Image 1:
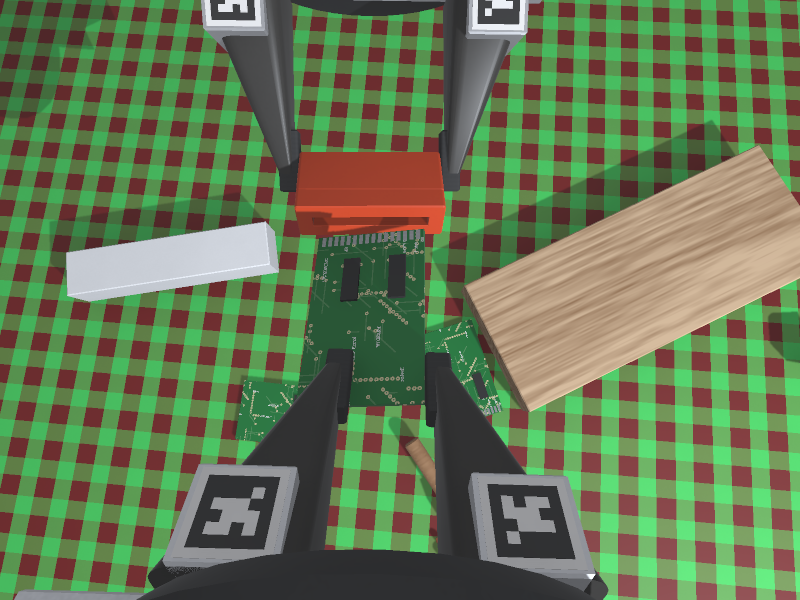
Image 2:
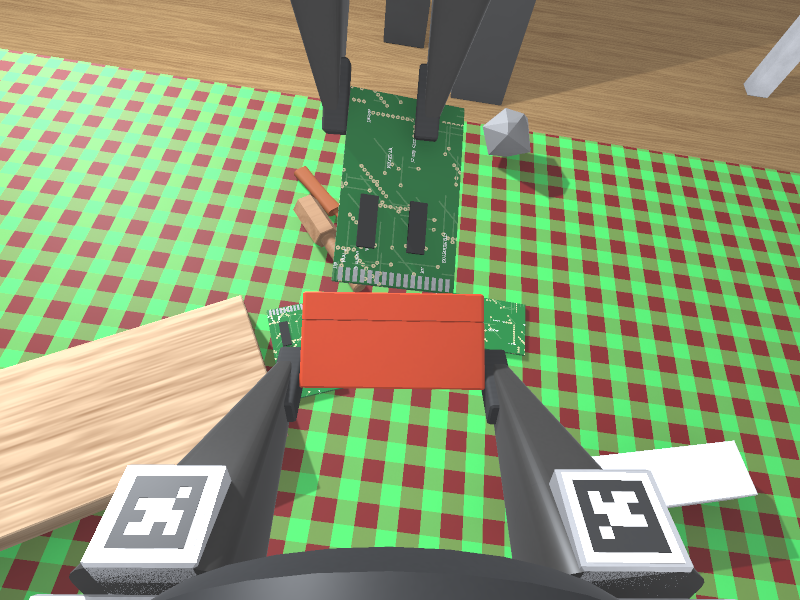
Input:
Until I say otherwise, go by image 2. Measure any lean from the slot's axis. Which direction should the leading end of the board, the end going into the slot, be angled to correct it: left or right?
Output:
right
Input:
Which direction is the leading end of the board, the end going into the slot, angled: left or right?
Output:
left
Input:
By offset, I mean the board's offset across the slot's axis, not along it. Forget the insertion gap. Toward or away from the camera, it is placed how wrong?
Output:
Too far away from the camera
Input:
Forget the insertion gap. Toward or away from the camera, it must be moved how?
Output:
Toward the camera
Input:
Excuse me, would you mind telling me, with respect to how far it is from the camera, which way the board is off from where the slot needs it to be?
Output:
Too far from the camera
